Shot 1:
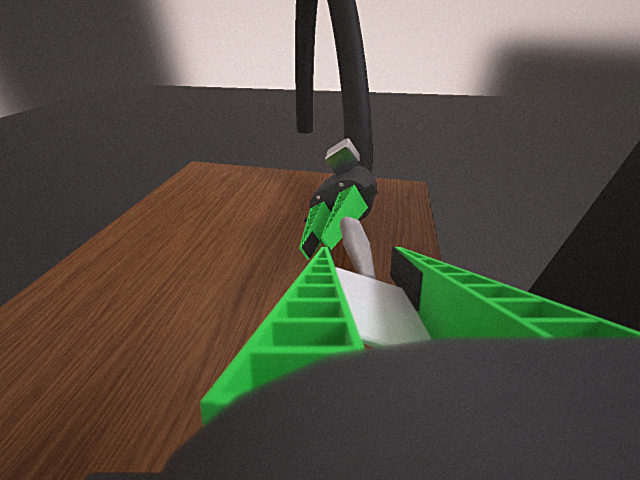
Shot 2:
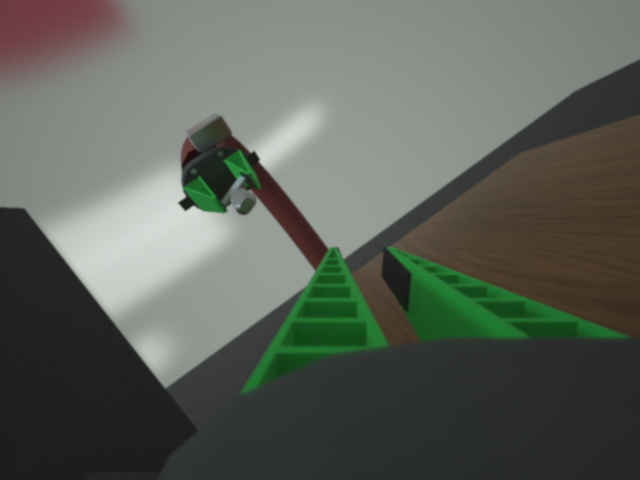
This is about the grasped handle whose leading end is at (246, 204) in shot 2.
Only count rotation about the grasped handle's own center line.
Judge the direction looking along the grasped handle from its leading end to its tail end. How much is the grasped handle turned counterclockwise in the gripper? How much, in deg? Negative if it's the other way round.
18.0
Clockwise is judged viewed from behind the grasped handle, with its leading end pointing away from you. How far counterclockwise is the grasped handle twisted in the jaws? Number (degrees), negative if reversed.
-18.0
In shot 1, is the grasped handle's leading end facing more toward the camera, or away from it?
Away
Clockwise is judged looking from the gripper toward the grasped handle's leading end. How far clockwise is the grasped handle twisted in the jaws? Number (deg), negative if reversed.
18.0
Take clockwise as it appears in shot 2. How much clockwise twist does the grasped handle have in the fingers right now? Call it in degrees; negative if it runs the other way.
-18.0
